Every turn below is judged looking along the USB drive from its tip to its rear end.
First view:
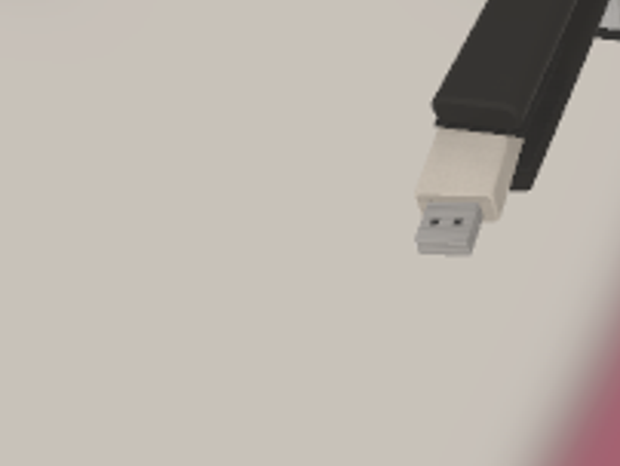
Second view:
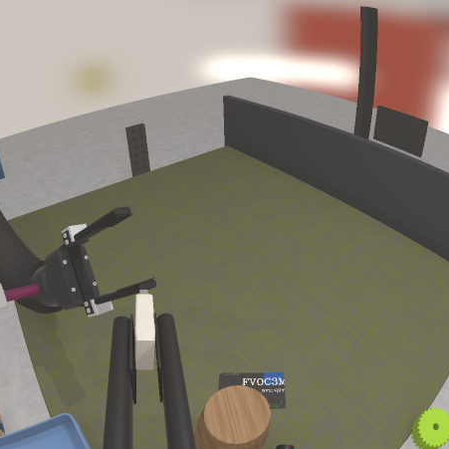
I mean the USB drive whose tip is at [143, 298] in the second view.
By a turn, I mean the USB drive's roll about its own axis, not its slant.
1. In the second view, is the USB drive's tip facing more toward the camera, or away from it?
away

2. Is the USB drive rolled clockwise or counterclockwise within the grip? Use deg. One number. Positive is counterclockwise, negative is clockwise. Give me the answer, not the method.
4

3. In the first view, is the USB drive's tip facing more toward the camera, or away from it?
toward
